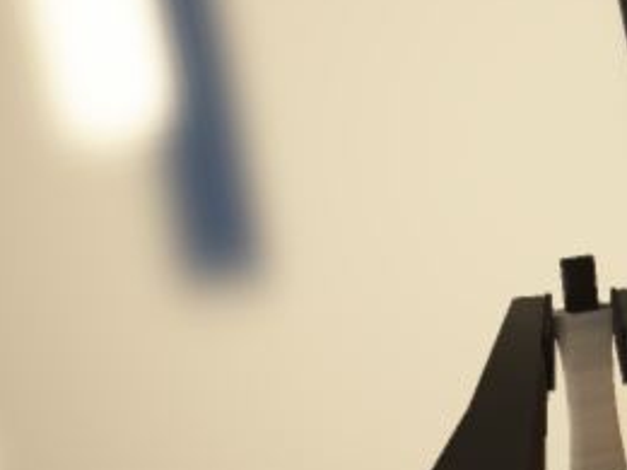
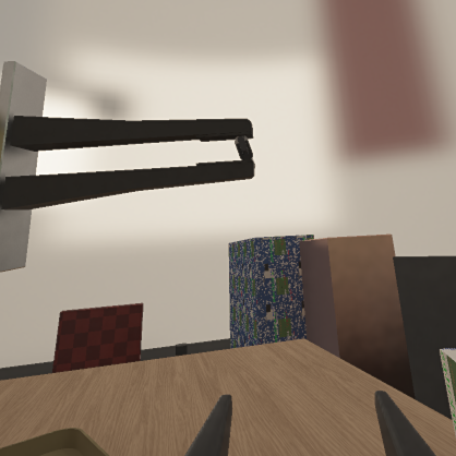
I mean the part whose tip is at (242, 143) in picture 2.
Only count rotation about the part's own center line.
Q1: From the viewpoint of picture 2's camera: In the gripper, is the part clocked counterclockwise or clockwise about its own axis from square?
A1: counterclockwise
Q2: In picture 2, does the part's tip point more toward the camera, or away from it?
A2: toward
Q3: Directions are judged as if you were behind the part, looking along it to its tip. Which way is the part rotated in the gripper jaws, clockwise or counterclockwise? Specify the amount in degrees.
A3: 18° clockwise
